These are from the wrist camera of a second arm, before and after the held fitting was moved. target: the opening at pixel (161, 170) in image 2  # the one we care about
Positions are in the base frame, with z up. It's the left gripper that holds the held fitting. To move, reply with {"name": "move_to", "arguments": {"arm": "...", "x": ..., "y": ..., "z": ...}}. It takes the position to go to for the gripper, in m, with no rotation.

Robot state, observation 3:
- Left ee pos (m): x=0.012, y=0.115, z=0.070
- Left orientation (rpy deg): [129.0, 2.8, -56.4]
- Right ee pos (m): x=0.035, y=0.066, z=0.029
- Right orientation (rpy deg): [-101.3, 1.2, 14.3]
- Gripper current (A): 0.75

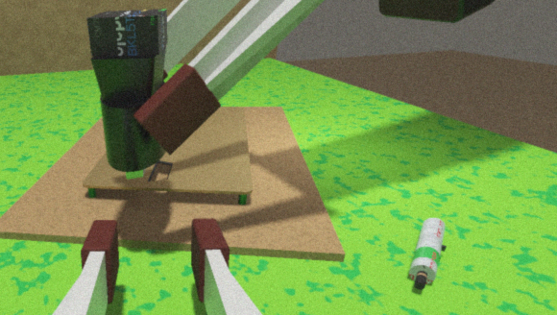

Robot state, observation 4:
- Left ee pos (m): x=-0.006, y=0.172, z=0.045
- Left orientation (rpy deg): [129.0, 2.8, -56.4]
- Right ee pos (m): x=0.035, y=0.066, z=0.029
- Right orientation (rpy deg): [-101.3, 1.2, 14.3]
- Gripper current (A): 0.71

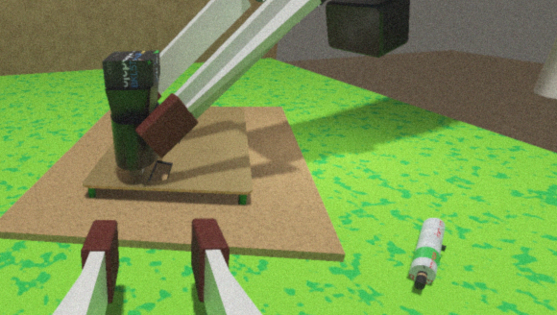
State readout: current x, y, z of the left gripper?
x=-0.006, y=0.172, z=0.045
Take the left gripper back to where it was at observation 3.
{"name": "move_to", "arguments": {"arm": "left", "x": 0.012, "y": 0.115, "z": 0.070}}
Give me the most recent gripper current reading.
0.71 A
